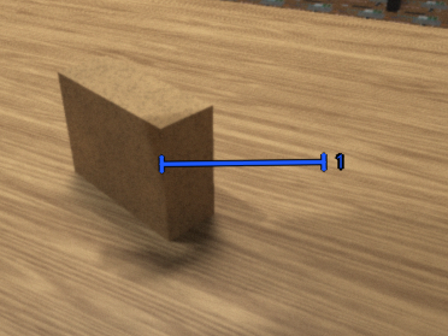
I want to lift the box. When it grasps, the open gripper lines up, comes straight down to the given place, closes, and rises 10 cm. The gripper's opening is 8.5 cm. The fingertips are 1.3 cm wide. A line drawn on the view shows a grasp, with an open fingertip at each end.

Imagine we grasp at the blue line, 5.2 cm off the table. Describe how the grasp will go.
A finger hits the box on the way in.
